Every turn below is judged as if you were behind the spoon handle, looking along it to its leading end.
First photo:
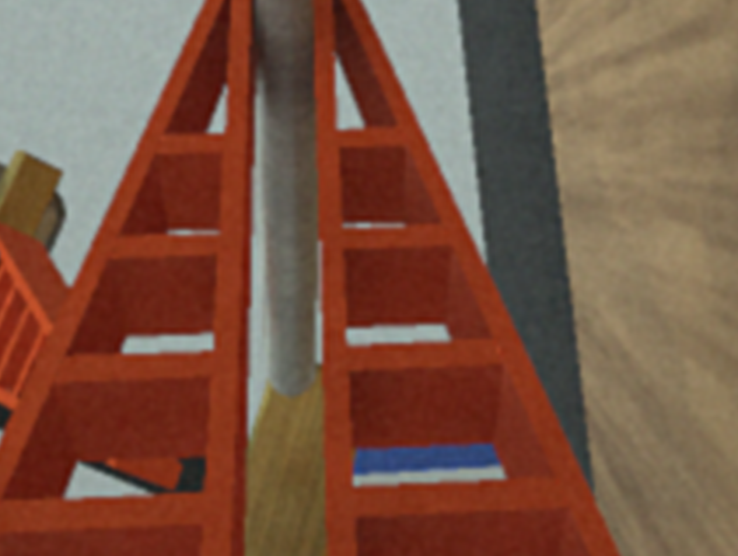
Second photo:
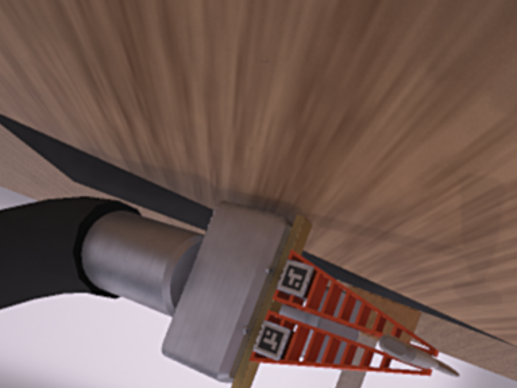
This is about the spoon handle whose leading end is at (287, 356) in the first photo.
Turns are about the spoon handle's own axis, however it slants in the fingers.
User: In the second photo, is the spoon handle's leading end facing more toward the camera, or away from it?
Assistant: toward
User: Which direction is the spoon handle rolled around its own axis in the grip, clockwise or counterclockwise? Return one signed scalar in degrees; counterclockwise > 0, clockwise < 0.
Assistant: 8
